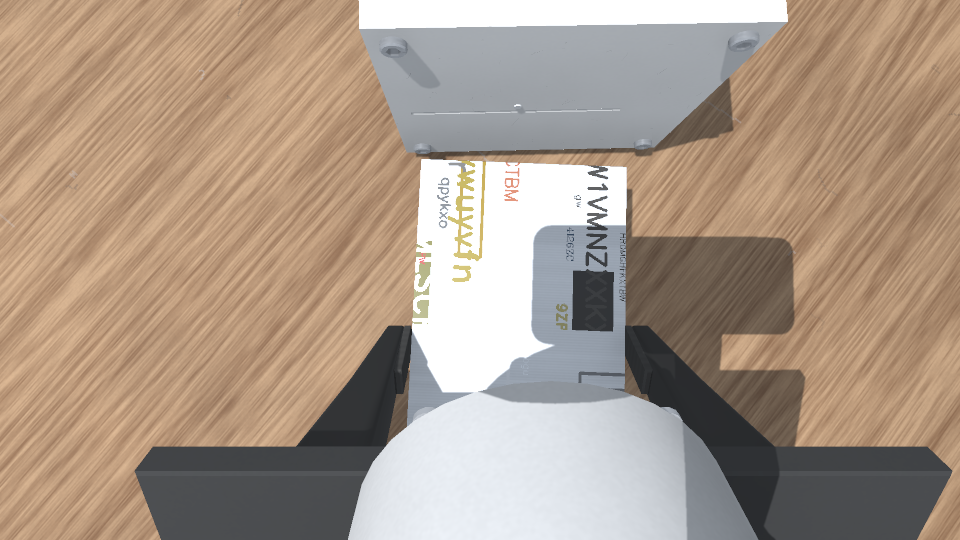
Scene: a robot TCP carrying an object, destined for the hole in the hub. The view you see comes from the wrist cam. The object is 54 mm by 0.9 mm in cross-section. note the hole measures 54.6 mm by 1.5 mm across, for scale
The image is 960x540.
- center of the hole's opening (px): [516, 111]
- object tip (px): [523, 163]
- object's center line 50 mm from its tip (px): [517, 354]
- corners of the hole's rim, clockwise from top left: [414, 112], [618, 108], [616, 110], [415, 114]
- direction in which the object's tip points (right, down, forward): [0.04, -0.99, 0.11]
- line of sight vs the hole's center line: 68°
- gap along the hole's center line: 12.9 mm
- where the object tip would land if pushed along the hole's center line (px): [522, 115]
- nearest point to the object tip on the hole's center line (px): [518, 159]
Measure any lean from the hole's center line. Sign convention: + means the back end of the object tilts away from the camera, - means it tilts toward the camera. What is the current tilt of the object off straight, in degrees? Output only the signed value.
-2
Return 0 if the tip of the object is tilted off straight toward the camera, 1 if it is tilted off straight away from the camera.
1
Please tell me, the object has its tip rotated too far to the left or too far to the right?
Too far to the right.
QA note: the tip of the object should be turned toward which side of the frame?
Left
